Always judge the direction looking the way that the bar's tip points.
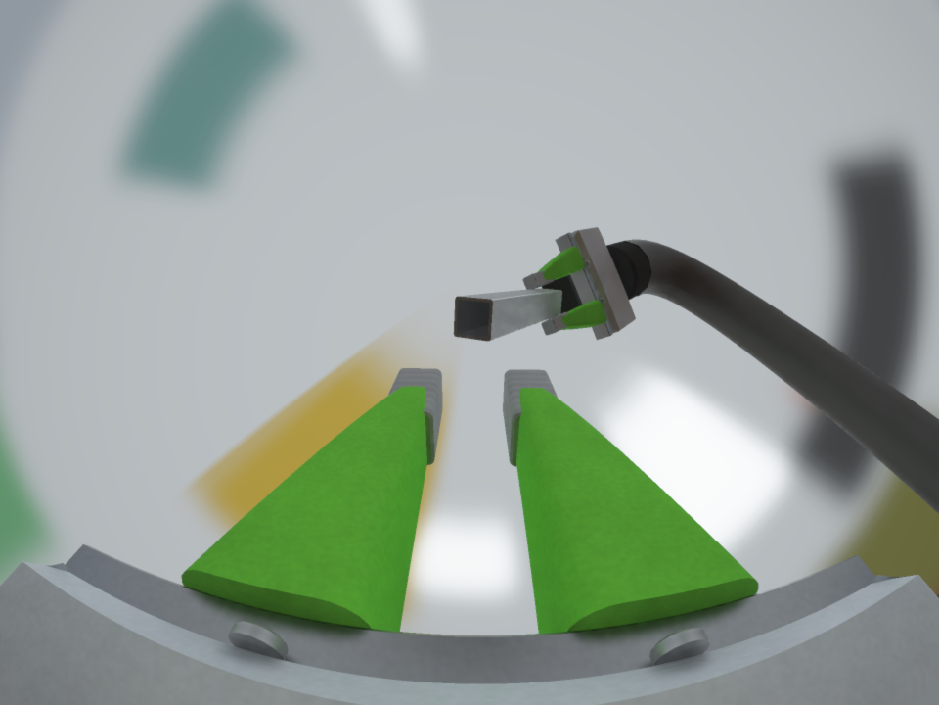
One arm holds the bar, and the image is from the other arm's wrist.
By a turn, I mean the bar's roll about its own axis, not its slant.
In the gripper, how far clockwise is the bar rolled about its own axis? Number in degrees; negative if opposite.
-27
